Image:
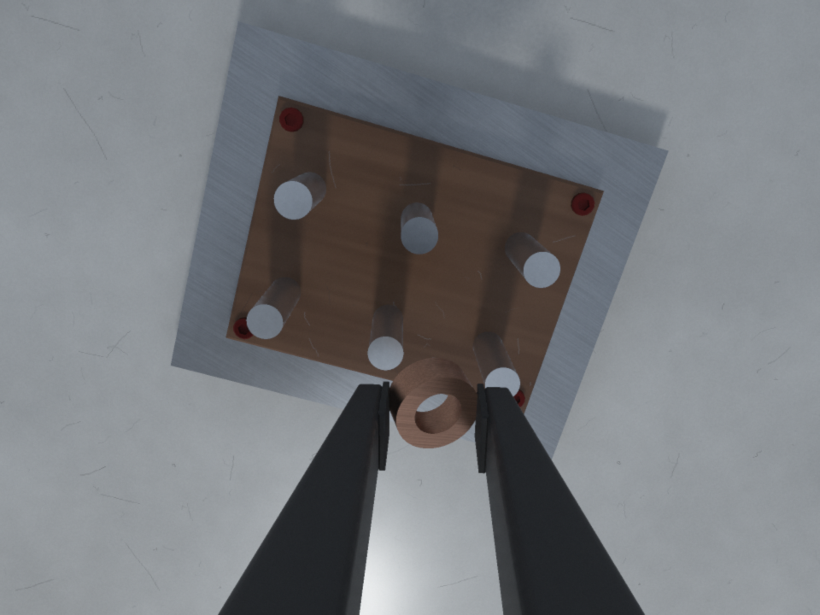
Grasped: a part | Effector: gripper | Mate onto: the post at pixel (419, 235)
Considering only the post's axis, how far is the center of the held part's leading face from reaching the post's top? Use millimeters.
Unclear from nearly end-on: about 23 to 41 mm. A look from the side would settle it.
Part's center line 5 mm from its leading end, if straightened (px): [428, 401]
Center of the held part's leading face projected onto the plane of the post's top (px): [423, 353]

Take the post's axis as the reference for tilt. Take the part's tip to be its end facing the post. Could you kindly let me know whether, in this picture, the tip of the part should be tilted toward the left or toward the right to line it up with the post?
The tip should be tilted toward the right.

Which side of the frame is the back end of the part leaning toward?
Right
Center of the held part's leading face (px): [427, 392]
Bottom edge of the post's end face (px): [419, 254]

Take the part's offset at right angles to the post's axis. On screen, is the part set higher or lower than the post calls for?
lower

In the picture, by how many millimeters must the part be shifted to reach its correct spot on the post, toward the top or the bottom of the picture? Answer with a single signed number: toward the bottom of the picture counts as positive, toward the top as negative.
-32.5 mm
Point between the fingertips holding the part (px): [432, 409]
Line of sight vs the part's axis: 40°
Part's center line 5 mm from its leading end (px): [433, 405]

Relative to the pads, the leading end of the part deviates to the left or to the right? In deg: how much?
18° left

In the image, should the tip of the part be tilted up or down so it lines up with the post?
down

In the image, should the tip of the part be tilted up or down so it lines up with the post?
down
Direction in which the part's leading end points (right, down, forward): [-0.27, -0.46, 0.84]
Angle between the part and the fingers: 19°
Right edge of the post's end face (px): [438, 235]
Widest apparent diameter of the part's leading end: 83 px
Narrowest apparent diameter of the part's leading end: 64 px
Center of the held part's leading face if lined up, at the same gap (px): [422, 255]
